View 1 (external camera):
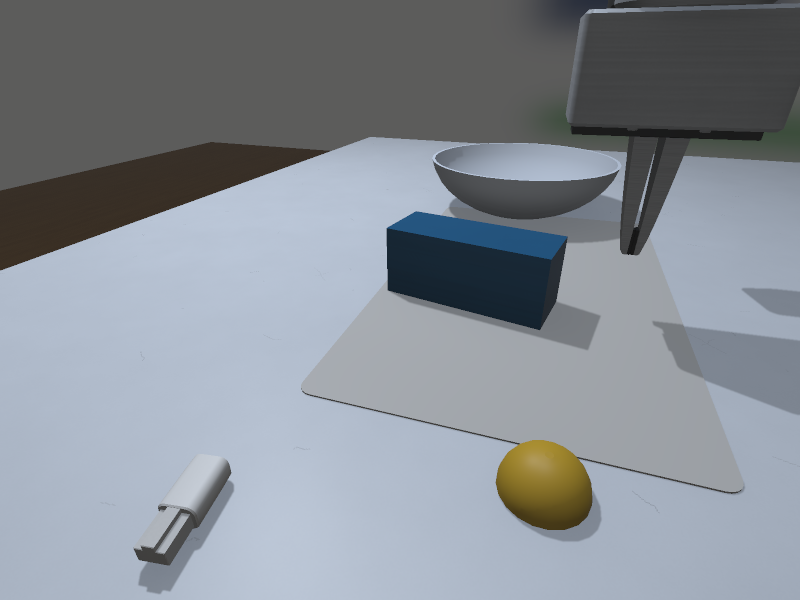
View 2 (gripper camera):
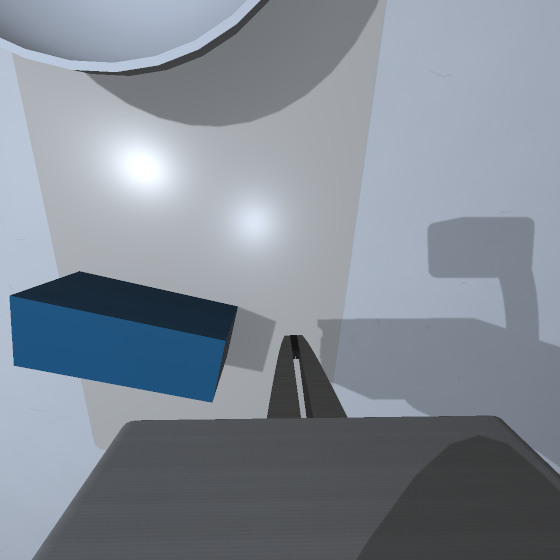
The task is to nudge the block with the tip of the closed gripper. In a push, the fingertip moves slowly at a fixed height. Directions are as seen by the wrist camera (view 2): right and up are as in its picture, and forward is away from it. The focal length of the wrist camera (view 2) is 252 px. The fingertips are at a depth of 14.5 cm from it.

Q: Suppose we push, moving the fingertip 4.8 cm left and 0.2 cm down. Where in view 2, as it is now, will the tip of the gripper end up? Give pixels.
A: (209, 341)

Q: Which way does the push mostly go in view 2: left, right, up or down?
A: left

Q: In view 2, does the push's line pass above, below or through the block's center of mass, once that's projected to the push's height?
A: Through it

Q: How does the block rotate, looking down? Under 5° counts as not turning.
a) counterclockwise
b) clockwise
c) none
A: c

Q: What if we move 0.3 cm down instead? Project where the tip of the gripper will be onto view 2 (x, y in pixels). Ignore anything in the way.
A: (293, 344)

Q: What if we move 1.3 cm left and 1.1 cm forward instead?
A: (272, 334)

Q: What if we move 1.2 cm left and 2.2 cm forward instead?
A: (273, 330)

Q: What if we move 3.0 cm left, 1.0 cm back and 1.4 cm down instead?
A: (237, 369)

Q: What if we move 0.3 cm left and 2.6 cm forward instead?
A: (287, 329)

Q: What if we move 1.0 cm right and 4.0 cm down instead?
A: (310, 408)

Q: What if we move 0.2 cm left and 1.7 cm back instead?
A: (291, 346)
